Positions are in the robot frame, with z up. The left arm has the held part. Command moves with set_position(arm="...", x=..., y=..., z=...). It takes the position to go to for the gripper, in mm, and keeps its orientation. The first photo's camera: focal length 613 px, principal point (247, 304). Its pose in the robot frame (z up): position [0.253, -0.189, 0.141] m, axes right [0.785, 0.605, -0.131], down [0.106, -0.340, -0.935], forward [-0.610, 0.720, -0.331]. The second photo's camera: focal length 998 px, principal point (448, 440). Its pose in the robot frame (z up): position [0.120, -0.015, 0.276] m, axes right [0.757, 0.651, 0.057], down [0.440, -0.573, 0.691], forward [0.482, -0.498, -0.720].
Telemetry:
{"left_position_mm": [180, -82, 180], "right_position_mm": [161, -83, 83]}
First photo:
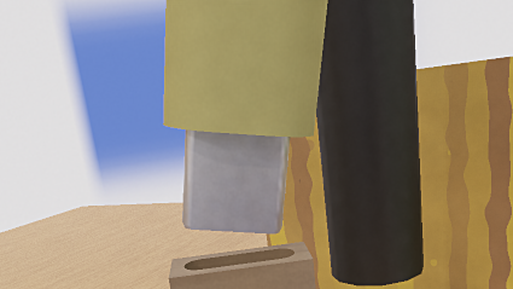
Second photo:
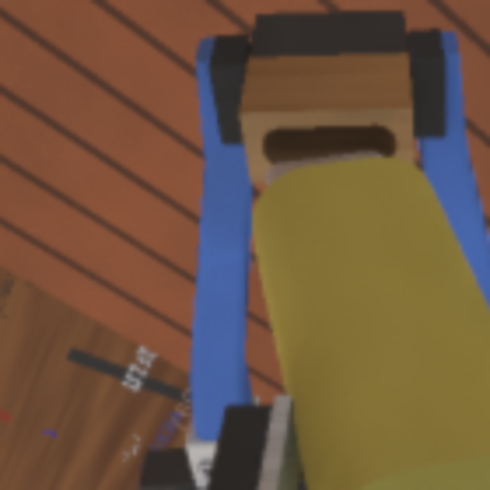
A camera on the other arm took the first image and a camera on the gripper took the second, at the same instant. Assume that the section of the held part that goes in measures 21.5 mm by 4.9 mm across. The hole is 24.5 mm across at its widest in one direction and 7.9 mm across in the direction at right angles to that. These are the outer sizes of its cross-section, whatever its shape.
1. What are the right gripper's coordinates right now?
[161, -83, 83]

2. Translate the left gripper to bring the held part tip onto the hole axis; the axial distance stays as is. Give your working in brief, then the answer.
Now at [180, -82, 180]
Move by [0, 1, 0]
x: 180 + 0 = 180
y: -82 + 1 = -81
z: 180 + 0 = 180
Answer: set_position(arm="left", x=180, y=-81, z=180)
